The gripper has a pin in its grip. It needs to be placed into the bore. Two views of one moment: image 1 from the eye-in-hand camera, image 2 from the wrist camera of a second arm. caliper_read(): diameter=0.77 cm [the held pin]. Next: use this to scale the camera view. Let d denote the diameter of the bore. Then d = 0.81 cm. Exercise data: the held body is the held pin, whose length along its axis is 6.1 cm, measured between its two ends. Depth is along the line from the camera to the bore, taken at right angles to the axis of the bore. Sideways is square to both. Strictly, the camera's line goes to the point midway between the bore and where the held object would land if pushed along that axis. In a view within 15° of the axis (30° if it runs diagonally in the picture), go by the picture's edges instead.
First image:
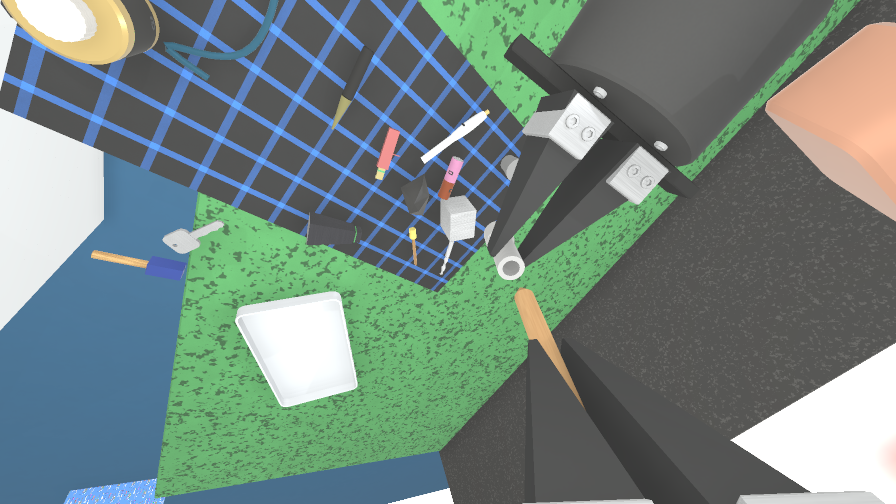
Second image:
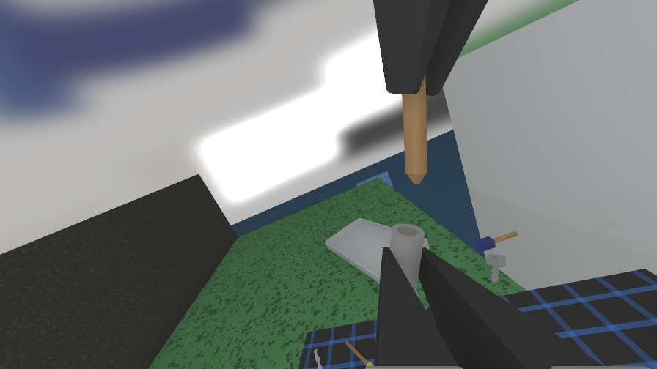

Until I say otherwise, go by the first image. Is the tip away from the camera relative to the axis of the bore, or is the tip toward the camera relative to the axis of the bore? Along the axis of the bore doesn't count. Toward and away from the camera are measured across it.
Toward
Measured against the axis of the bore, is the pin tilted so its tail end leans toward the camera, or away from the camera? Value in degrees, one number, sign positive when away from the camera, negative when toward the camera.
9
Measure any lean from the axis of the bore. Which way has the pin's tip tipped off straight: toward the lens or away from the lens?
Toward the lens, by 9°.
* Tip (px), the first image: (520, 289)
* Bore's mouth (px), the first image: (511, 268)
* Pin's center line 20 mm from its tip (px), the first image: (535, 325)
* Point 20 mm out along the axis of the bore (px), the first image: (520, 291)
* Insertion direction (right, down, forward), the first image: [-0.02, -0.44, 0.90]
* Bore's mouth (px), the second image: (407, 231)
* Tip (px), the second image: (416, 183)
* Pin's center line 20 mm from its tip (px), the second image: (414, 128)
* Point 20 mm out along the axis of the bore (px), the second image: (413, 184)
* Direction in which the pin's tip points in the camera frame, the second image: [0.12, 0.96, 0.24]
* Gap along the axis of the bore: 20.4 mm
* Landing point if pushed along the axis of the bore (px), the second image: (410, 232)
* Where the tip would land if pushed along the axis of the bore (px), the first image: (511, 265)
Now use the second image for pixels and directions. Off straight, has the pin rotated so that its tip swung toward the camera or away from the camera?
Toward the camera
